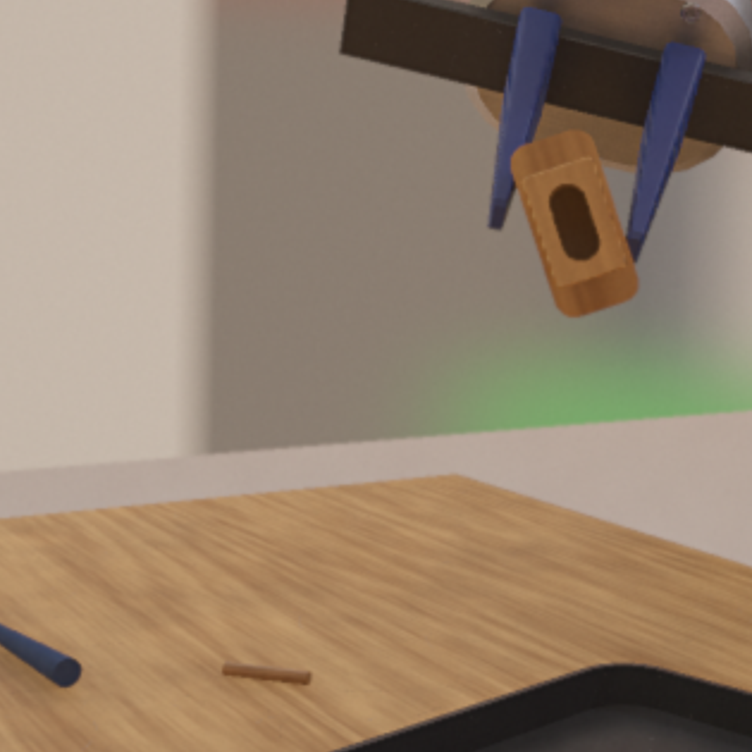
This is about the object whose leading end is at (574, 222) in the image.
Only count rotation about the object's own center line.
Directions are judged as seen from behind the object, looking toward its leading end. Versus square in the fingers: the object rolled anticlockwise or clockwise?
Clockwise
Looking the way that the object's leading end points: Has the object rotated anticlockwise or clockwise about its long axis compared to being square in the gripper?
Clockwise
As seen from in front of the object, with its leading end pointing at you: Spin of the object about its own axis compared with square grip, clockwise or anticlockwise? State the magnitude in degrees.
32° anticlockwise
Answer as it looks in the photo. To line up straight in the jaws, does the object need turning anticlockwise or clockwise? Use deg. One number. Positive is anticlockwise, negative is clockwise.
-32
